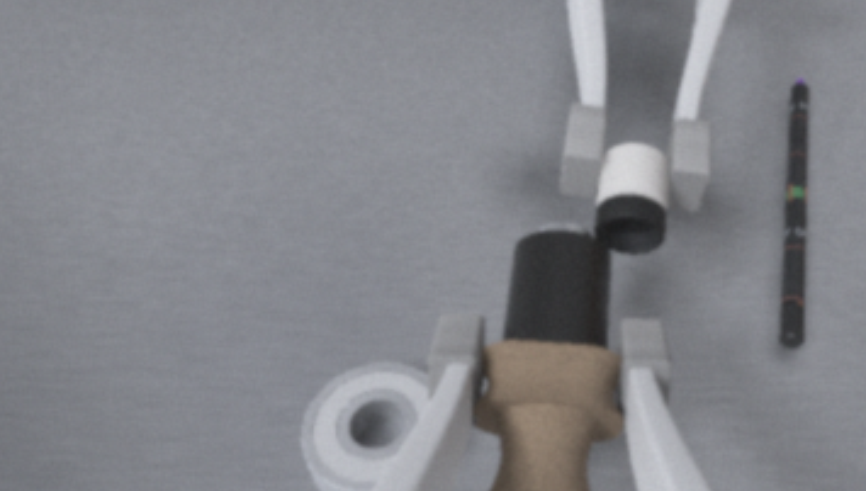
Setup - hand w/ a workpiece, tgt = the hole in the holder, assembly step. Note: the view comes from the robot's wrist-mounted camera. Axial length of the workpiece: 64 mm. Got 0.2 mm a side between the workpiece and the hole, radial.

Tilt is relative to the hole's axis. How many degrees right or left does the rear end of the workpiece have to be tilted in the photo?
2° left.
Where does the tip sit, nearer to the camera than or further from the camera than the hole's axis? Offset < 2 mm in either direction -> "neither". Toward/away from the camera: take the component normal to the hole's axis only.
neither
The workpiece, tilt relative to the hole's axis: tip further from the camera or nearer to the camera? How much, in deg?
1° nearer
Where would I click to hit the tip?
(564,236)
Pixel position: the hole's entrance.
(629,236)
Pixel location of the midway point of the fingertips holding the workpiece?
(552,348)
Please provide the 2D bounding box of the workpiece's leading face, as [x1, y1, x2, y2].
[538, 222, 591, 250]
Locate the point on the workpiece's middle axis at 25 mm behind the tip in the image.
(556,330)
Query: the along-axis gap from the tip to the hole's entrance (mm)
2.6
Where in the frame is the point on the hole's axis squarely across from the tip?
(628,245)
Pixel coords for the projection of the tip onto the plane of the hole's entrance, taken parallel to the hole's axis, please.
(566,227)
